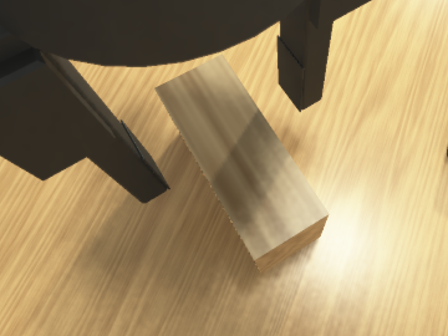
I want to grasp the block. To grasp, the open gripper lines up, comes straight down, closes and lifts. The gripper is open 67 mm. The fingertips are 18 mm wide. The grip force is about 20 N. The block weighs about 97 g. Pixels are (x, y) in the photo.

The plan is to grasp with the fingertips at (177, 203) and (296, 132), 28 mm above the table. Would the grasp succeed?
Yes.
